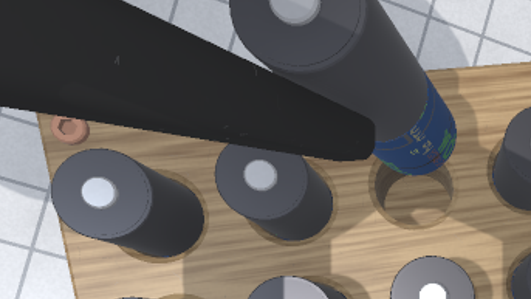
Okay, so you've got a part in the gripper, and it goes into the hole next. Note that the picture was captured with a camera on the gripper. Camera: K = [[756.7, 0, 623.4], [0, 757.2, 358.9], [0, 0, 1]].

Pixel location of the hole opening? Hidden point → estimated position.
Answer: (414, 186)

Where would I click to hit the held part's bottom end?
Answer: (414, 133)

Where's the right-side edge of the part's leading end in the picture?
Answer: (457, 133)

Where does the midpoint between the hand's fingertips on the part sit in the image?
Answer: (358, 64)

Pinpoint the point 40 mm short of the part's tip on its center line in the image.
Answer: (331, 40)

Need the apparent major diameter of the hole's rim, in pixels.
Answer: 80 px

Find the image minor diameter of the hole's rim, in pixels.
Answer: 75 px

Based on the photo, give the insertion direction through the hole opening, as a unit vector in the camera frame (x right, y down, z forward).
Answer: [-0.23, -0.04, 0.97]

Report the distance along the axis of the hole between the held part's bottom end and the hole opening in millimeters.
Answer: Hard to tell from nearly end-on: probably 17 to 34 mm. A side view would help.

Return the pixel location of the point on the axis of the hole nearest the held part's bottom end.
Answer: (408, 159)

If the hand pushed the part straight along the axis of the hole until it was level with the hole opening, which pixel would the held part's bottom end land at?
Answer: (419, 164)

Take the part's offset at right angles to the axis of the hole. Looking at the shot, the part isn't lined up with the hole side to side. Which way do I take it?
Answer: Left

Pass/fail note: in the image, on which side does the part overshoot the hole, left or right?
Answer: Right

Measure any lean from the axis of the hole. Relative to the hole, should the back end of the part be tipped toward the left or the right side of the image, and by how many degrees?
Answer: Toward the right side, 11.4 degrees

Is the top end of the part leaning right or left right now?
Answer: Left

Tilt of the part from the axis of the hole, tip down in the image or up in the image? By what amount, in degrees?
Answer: Down, 0.5°

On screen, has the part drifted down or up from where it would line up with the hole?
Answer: Up

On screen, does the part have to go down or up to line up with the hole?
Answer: Down

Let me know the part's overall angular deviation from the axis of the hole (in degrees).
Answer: 11.4°
